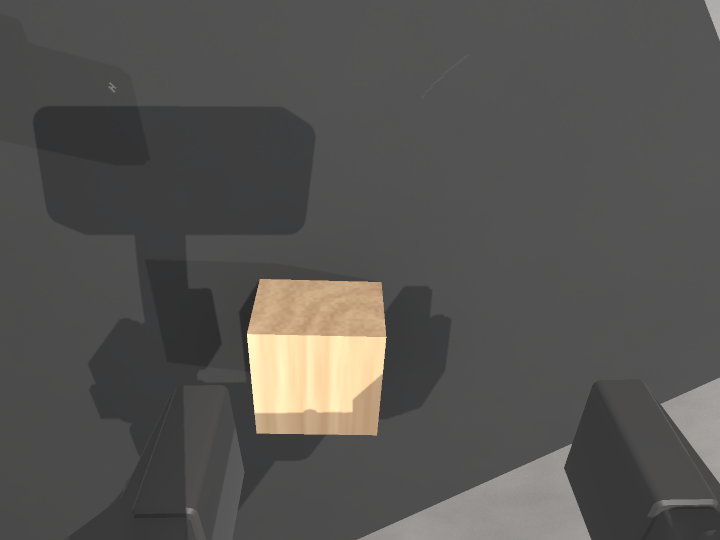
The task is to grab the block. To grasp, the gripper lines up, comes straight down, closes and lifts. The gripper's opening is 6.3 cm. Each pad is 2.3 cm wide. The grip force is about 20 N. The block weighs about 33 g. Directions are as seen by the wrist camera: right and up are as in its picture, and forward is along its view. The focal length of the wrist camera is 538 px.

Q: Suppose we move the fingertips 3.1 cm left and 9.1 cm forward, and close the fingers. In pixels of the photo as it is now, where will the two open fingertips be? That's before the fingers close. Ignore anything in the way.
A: (208, 354) and (387, 352)

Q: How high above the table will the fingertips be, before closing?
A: 1.0 cm

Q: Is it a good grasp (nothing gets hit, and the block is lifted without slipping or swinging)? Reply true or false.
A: true
